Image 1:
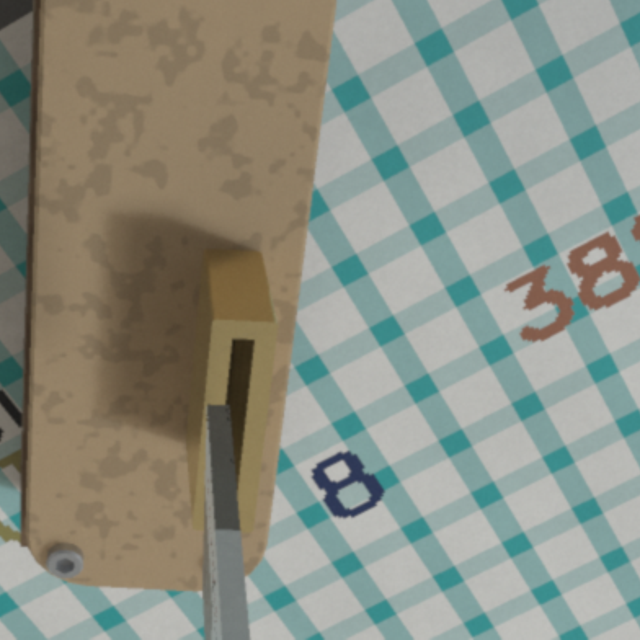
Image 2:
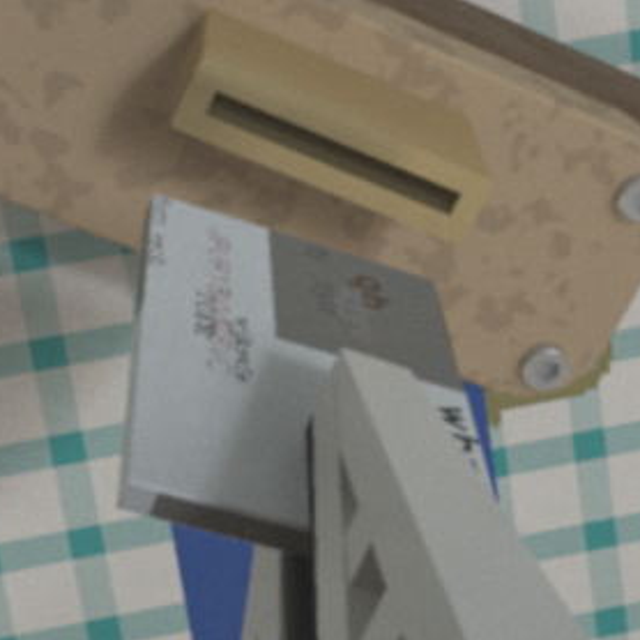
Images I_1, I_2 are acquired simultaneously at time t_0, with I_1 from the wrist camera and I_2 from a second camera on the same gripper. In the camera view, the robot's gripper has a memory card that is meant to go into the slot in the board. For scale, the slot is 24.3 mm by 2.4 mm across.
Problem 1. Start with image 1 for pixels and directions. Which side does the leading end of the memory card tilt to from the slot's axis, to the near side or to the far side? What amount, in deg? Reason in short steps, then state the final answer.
Leading end at (215, 498)
10 mm back along its center line: (220, 586)
If it were straight, that would be at (223, 582)
The difference has a component of 3.8 px to the far side
At about 8.43 px/mm, that's 3.8 / 8.43 = 0.5 mm
Its tail end leans asin(0.5 / 10) = 3° that way, so its leading end points to the near side
So: Near side, 3°

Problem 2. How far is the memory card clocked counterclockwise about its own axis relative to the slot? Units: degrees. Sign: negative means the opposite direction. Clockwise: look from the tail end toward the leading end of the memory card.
4

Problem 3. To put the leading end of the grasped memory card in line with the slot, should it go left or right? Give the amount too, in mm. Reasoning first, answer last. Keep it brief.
Leading end at (215, 498), slot at (233, 430)
Gap along the axis ≈ 13.2 mm
Pushed straight in, it lands at (205, 407)
Its miss has a component of 25.0 px left
Scale that way ≈ 9.08 px/mm
Offset = 25.0 / 9.08 = 2.8 mm
So: Right, 2.8 mm

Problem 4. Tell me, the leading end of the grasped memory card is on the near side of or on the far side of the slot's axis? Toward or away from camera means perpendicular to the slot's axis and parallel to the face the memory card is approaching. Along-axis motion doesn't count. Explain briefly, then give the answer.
Image 1: leading end at (215, 498), slot at (233, 430)
Image 2: leading end at (291, 247), slot at (335, 154)
Let g be the gap along the axis, d the offset away from image 1's camera, and s the offset to the right in image 1
s ≈ -2.8 mm
In image 1 it looks 6.0 mm out along the axis: 0.66 g + 0.75 d + 0.01 s = 6.0
In image 2 it looks -4.3 mm across the axis (right is positive): 0.93 d + 0.37 s = -4.3
Solving: g = 13.1 mm, d = -3.5 mm
So: Near side

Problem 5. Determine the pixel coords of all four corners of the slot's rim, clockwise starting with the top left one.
(232, 338), (254, 339), (234, 516), (213, 515)

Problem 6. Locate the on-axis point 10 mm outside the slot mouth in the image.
(242, 499)

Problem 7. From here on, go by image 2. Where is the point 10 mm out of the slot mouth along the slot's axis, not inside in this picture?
(341, 207)

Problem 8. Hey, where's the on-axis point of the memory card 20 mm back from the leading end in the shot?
(308, 411)

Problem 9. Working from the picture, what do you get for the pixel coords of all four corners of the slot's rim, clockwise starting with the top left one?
(215, 90), (462, 193), (449, 216), (204, 114)

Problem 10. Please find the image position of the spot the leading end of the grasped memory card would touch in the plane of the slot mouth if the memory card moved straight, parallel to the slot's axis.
(288, 173)

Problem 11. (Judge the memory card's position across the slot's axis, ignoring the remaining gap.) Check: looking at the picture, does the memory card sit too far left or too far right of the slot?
Too far left
